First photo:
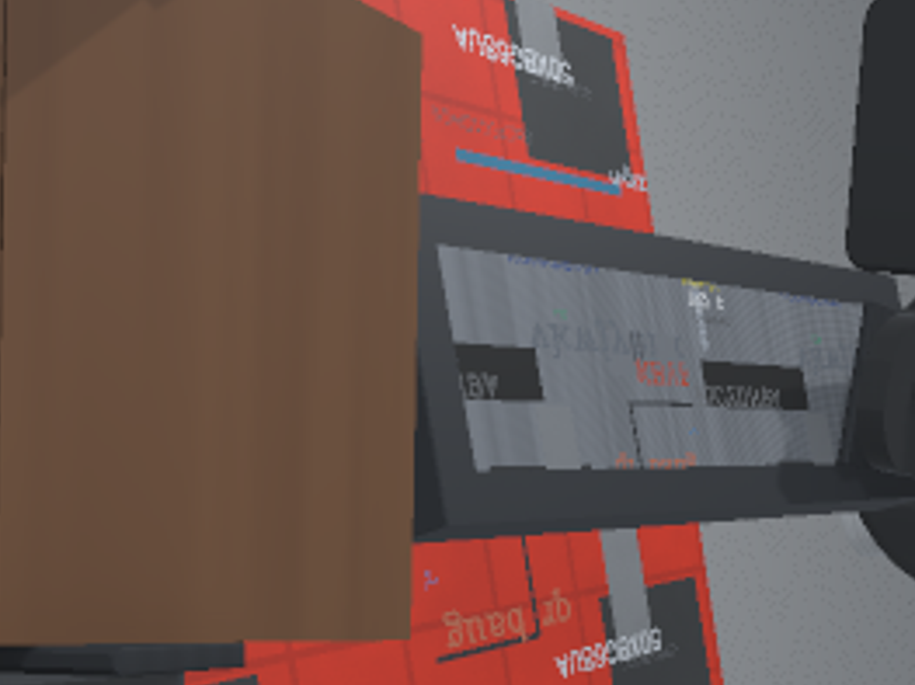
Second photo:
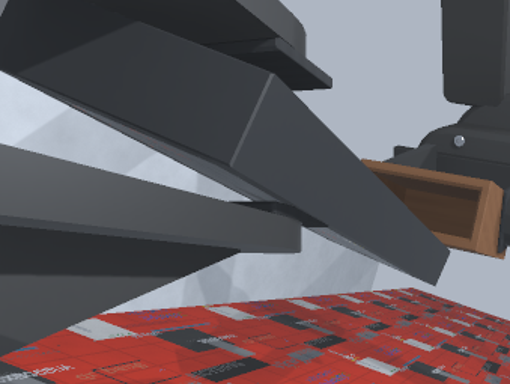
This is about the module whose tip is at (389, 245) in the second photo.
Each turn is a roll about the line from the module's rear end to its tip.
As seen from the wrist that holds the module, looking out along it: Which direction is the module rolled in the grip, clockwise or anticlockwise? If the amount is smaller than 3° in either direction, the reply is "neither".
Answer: clockwise
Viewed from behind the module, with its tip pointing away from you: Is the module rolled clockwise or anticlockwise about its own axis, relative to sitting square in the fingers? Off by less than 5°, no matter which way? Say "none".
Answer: clockwise
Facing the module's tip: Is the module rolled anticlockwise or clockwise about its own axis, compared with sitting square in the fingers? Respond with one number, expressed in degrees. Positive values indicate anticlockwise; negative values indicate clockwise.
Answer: +21
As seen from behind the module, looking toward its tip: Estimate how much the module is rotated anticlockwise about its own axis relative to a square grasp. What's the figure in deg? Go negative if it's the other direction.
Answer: -21
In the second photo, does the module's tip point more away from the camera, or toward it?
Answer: away
